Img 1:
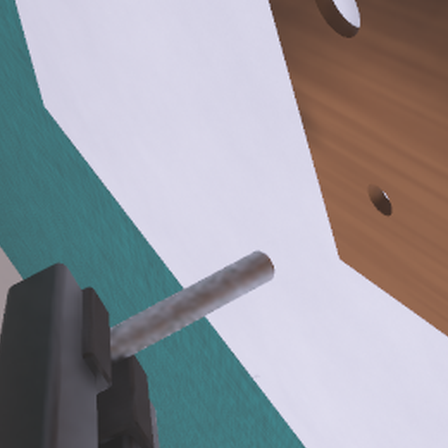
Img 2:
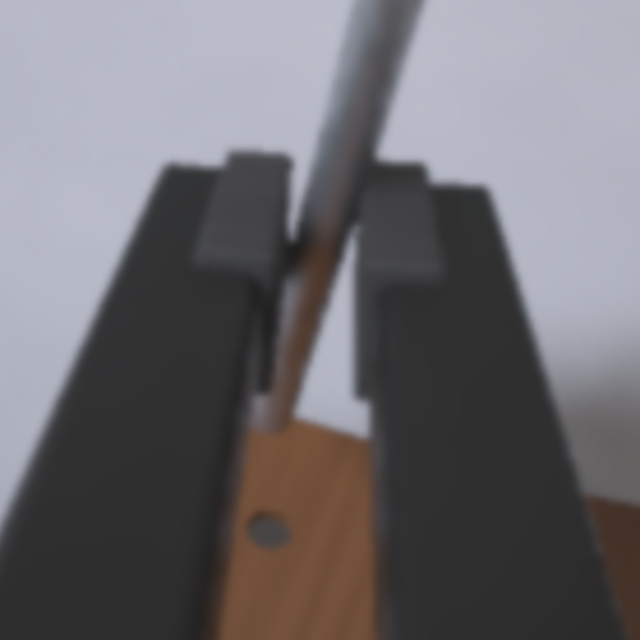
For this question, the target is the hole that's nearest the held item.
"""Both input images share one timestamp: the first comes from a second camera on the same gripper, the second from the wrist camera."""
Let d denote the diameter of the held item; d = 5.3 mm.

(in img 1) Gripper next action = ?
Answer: Swing the held item's back end 5.0 degrees toward the bottom of the picture and 4.5 degrees away from the viewer, pivoting on its leading end. Shift the held item 1.4 mm toward the bottom of the picture and 4.9 mm toward the viewer. Then push it straight in.

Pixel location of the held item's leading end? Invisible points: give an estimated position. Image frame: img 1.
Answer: [267, 263]

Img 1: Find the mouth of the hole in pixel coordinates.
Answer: [379, 200]

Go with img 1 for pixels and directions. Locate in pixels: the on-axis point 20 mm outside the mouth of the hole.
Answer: [275, 268]

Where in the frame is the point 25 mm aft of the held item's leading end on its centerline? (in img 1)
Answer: [132, 335]

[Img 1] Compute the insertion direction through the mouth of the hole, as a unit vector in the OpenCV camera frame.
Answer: [0.83, -0.55, 0.09]

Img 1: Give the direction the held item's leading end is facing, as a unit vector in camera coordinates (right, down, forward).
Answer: [0.87, -0.46, 0.16]

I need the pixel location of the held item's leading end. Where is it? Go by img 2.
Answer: [269, 418]

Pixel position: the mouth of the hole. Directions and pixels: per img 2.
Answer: [269, 529]

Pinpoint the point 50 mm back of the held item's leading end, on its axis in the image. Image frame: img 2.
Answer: [359, 105]

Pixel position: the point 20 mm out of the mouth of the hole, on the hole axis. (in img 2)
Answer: [274, 451]

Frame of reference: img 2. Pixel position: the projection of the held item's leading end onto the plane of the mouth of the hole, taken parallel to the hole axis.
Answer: [264, 495]

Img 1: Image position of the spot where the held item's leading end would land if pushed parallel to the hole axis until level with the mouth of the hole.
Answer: [363, 199]
